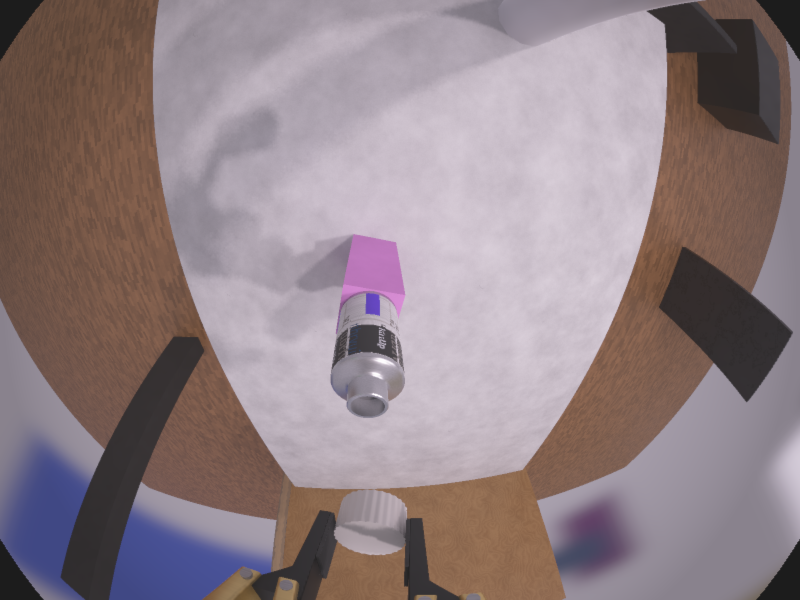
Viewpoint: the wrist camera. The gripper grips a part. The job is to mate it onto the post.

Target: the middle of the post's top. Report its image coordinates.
(367, 406)
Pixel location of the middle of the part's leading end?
(373, 509)
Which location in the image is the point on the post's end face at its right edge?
(387, 406)
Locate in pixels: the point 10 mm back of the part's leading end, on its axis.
(371, 525)
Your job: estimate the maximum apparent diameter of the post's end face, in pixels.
40
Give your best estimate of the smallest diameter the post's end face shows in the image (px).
24
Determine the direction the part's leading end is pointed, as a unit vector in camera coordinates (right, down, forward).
[0.04, -0.21, 0.98]
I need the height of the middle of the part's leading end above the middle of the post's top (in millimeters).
62.6
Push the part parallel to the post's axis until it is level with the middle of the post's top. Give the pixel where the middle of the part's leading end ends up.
(371, 408)
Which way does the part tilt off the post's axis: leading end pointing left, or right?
right
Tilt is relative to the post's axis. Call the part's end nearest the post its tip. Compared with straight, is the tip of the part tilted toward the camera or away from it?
The tip is tilted 20° away from the camera.
